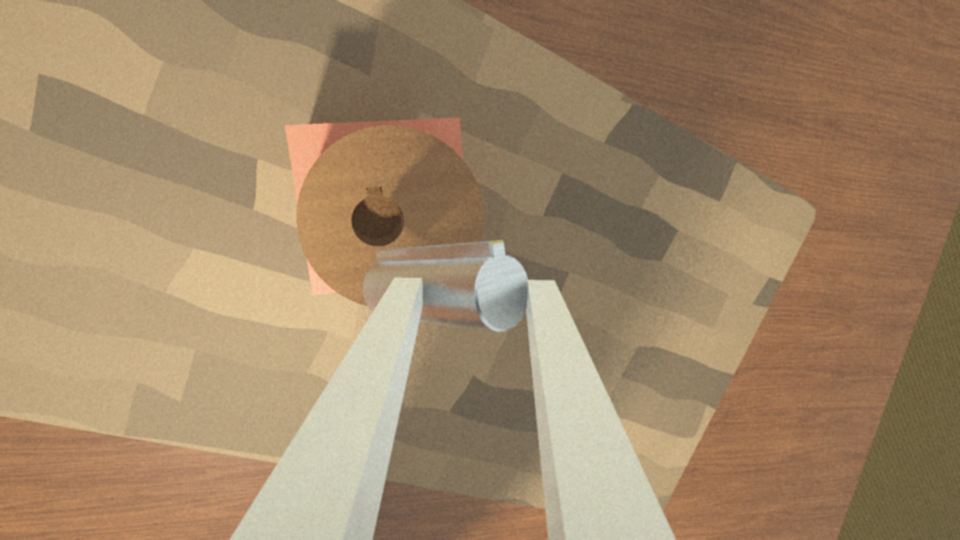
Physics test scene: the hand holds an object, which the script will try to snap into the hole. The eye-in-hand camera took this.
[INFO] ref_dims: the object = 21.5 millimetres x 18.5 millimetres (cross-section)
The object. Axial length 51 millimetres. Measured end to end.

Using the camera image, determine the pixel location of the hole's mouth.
(378, 221)
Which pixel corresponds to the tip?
(388, 288)
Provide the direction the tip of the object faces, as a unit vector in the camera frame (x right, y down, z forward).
[-0.68, 0.01, 0.73]
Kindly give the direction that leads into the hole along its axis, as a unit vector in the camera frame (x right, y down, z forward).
[-0.27, -0.25, 0.93]
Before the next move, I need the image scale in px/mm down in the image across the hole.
2.7
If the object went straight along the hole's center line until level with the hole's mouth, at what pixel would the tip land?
(381, 263)
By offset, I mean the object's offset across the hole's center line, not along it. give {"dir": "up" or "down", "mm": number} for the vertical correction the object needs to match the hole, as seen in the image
{"dir": "up", "mm": 16.3}
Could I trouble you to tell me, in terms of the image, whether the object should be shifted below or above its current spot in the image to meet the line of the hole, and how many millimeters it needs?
Above, 16.3 mm
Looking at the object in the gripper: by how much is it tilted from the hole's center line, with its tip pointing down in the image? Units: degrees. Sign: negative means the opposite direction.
11.6
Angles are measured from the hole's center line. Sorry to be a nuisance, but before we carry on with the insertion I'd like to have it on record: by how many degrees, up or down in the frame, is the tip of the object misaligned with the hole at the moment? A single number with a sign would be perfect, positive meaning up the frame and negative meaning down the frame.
-11.6°
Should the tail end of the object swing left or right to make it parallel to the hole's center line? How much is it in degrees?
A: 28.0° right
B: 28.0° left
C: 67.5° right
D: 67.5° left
B
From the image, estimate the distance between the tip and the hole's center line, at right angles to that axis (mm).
16.3 mm
